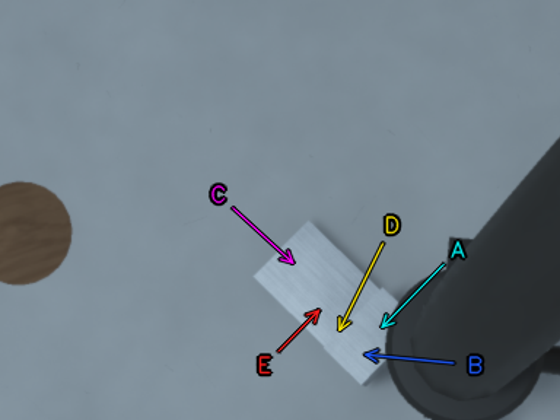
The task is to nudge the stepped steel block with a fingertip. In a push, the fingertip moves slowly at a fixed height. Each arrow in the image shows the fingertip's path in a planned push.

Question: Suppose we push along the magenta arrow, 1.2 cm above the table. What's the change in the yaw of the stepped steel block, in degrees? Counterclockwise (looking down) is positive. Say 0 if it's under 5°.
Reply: 0
